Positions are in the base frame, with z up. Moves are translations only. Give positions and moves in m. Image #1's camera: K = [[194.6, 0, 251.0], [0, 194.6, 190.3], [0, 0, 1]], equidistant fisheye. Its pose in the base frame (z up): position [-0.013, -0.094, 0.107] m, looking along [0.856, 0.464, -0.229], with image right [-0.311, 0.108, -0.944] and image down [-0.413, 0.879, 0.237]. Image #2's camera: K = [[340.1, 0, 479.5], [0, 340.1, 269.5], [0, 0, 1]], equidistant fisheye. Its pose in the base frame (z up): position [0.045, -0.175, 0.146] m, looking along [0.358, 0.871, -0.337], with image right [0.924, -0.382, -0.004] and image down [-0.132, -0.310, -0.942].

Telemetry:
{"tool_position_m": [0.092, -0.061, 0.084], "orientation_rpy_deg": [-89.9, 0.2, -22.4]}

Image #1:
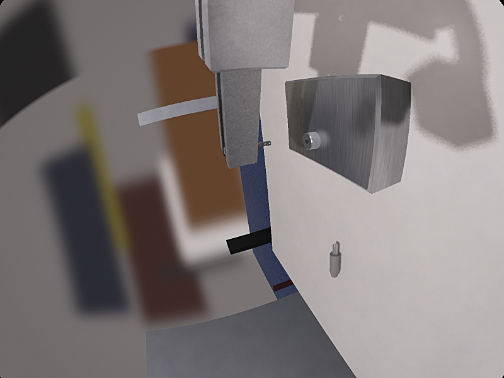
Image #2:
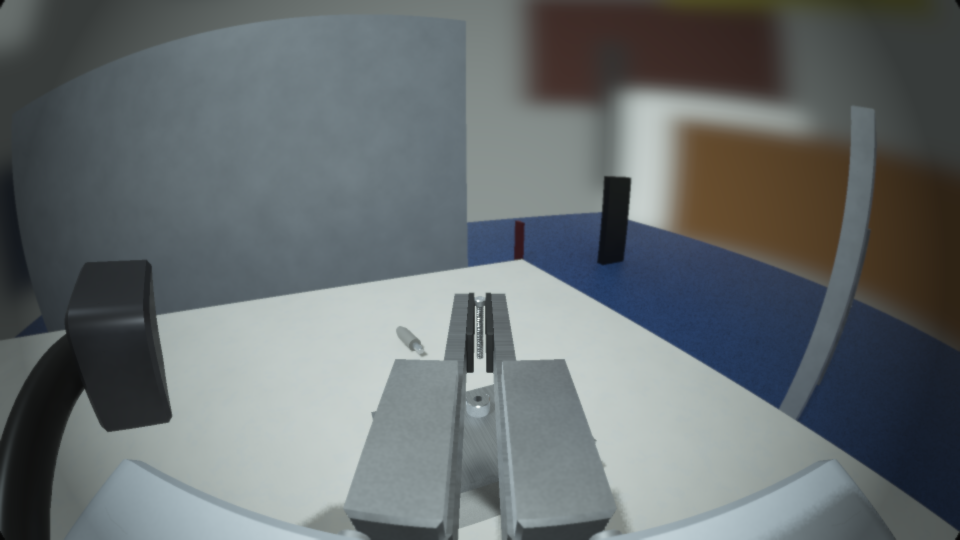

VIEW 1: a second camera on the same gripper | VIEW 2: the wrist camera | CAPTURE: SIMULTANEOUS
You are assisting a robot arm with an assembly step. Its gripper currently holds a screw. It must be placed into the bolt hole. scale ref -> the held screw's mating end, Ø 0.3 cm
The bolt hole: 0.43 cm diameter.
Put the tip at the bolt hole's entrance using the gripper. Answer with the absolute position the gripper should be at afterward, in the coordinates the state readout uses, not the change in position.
[0.092, -0.058, 0.058]

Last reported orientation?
[-89.9, 0.2, -22.4]
